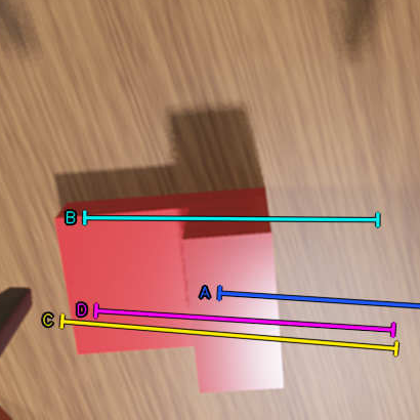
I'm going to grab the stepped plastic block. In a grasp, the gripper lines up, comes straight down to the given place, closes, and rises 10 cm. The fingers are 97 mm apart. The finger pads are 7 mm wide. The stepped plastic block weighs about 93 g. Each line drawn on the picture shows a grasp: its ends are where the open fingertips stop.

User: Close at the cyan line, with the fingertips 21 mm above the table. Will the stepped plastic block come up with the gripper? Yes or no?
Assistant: Yes
